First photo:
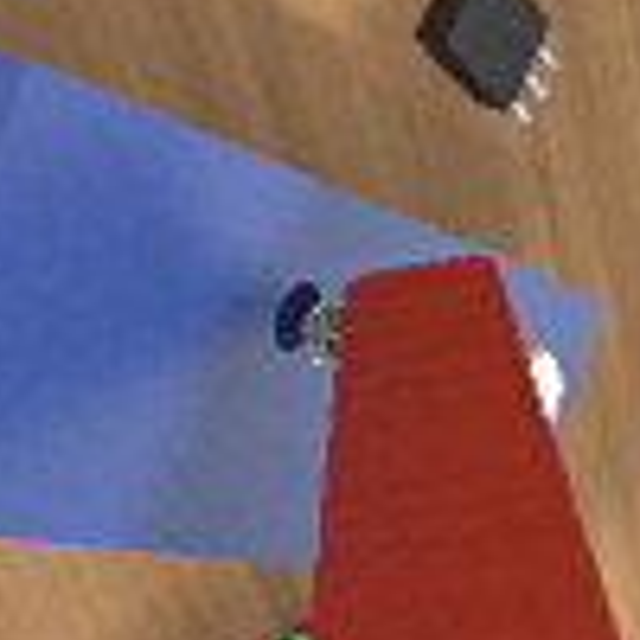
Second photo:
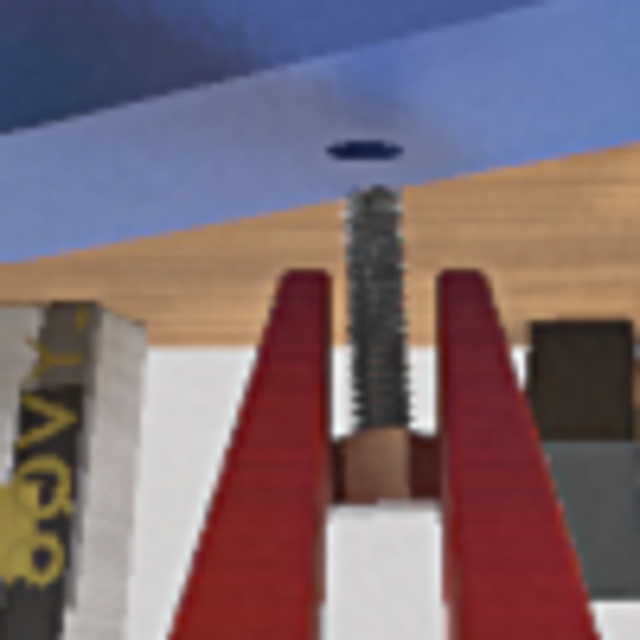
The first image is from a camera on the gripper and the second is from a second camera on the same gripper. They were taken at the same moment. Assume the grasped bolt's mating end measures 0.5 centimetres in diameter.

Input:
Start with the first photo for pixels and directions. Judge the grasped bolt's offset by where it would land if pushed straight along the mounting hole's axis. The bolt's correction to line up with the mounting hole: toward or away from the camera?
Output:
Away
